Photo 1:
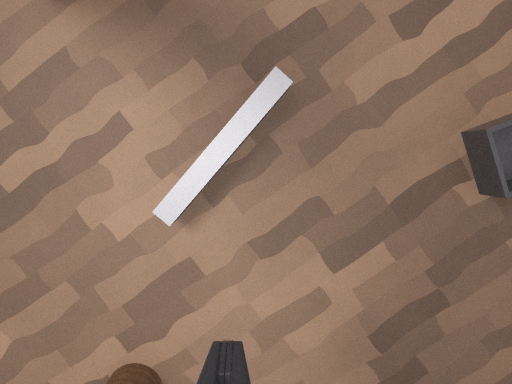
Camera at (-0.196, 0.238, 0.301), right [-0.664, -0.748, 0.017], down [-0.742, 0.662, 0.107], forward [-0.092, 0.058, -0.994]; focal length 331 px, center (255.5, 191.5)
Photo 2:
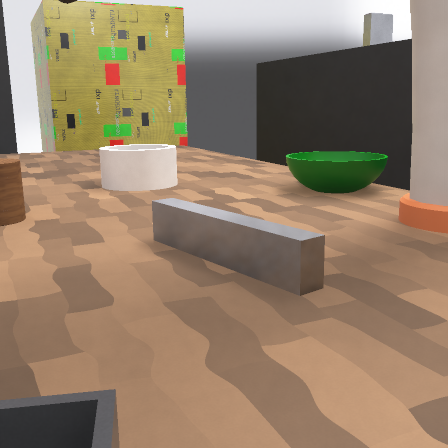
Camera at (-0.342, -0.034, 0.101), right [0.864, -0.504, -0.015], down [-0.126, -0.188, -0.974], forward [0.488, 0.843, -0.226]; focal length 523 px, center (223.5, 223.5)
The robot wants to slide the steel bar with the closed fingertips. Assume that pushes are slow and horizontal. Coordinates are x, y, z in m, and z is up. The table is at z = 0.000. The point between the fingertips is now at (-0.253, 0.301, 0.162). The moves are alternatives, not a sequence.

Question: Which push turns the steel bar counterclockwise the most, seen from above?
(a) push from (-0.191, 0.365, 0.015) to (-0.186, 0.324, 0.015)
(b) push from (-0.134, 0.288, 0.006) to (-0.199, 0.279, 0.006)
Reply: (b)
